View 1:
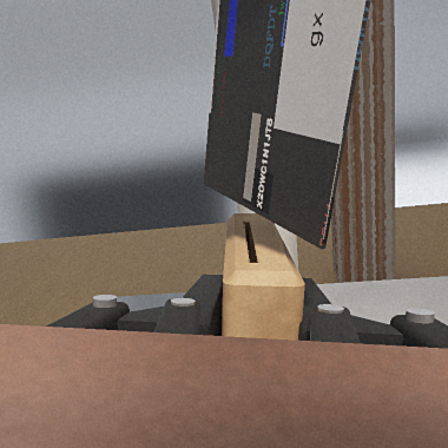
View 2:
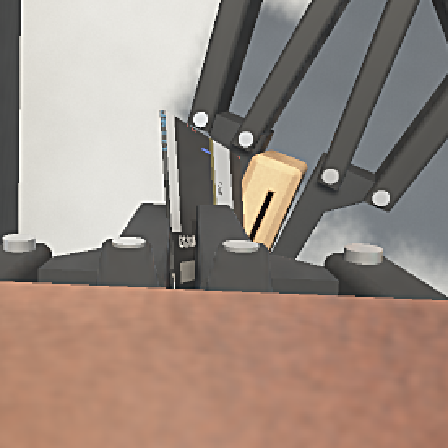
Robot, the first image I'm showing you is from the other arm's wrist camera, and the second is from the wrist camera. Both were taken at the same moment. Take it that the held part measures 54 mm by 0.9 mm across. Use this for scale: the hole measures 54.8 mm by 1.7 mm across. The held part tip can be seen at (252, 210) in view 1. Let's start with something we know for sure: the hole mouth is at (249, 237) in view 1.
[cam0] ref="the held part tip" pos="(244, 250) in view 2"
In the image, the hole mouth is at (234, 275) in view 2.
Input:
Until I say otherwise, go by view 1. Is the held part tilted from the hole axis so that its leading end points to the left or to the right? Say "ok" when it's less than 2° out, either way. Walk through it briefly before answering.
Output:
Leading end at (252, 210)
30 mm back along its center line: (269, 67)
If it were straight, that would be at (257, 68)
The difference has a component of 11.2 px to the right
At about 4.88 px/mm, that's 11.2 / 4.88 = 2.3 mm
Its rear end leans asin(2.3 / 30) = 4° that way, so its leading end points to the left
Final answer: left
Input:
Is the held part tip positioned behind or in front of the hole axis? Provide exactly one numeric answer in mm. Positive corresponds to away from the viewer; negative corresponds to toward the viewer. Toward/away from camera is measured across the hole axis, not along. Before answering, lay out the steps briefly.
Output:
View 1: leading end at (252, 210), hole at (249, 237)
View 2: leading end at (244, 250), hole at (234, 275)
Let g be the gap along the axis, d the offset away from view 1's camera, and s the offset to the right in view 1
s ≈ 0.3 mm
In view 1 it looks 6.1 mm out along the axis: 0.98 g + 0.18 d = 6.1
In view 2 it looks -7.5 mm out along the axis: 0.25 g + 0.96 d + 0.16 s = -7.5
Solving: g = 8.1 mm, d = -10.0 mm
Final answer: -10.0
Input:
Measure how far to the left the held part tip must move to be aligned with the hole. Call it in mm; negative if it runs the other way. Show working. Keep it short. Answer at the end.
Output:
Leading end at (252, 210), hole at (249, 237)
Gap along the axis ≈ 8.1 mm
Pushed straight in, it lands at (250, 245)
Its miss has a component of 1.4 px to the right
Scale that way ≈ 4.19 px/mm
Offset = 1.4 / 4.19 = 0.3 mm
Final answer: 0.3
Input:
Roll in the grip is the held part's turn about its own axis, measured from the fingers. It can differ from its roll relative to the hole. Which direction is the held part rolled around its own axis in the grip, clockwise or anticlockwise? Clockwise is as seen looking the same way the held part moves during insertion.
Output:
anticlockwise
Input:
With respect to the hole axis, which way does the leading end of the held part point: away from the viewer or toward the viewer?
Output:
away
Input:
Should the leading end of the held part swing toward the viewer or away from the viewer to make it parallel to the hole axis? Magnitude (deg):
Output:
7° toward
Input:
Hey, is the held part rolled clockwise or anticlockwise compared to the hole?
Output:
anticlockwise
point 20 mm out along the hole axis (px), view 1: (253, 155)
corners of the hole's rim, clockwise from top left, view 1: (244, 221), (249, 221), (258, 261), (249, 261)
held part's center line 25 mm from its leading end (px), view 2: (229, 252)
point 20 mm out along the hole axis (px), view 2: (224, 289)
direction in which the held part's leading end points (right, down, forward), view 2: [0.40, 0.00, 0.92]
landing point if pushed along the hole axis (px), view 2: (248, 245)
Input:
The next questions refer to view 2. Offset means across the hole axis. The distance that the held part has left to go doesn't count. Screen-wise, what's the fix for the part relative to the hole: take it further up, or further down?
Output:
Take it further down on the screen.
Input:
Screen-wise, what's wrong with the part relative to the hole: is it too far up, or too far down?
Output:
It's too far up on the screen.
